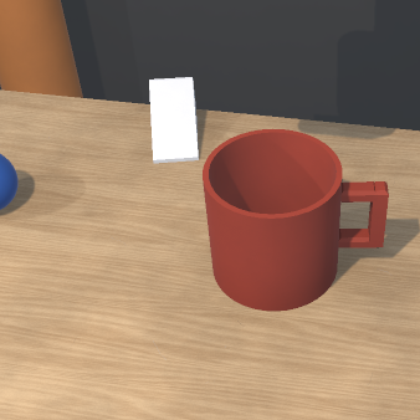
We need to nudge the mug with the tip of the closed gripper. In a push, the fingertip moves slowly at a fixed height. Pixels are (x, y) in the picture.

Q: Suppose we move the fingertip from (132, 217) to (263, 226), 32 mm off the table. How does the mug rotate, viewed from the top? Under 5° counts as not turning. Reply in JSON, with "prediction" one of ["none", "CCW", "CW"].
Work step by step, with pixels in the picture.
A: In the picture, it goes mostly right.
The center of mass is at (283, 227).
The push's line passes through the center of mass.
Pushing right, through the center of mass, slides it with almost no turn.
Answer: {"prediction": "none"}
